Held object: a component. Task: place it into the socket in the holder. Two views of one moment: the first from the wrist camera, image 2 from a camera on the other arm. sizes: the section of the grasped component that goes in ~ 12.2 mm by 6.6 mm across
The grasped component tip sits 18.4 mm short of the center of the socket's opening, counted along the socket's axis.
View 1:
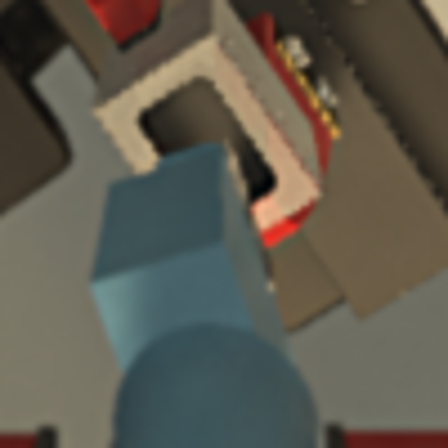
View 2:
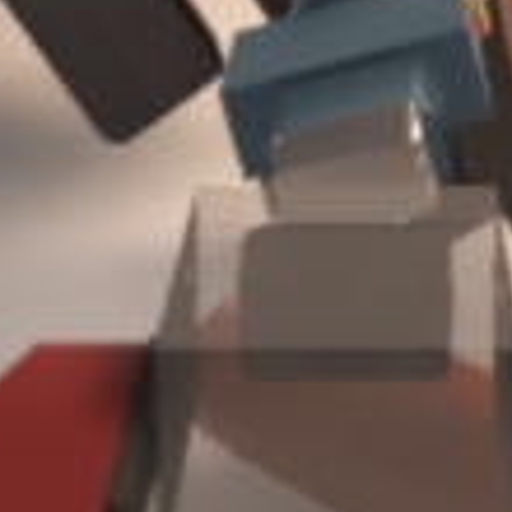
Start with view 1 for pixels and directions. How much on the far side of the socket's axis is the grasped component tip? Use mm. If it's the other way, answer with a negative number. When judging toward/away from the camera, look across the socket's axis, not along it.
0

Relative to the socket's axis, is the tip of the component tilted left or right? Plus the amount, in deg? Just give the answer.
0 degrees

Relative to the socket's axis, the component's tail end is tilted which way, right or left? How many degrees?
0 degrees

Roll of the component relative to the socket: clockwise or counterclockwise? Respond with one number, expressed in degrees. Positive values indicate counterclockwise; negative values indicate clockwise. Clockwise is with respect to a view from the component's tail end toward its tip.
-15

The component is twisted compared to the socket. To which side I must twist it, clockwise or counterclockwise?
Counterclockwise

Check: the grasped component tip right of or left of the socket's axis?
Right
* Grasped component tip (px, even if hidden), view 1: x=215, y=212
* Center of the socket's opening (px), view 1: x=207, y=151
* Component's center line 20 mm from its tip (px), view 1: x=215, y=299
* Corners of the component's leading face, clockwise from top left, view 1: x=160, y=162, x=228, y=140, x=269, y=260, x=202, y=282
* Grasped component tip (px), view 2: x=352, y=193
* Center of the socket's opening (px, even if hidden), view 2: x=346, y=285
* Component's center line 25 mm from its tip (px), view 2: x=355, y=93
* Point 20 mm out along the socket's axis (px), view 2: x=350, y=177
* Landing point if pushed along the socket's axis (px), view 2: x=349, y=295
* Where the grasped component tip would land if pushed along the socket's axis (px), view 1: x=215, y=149
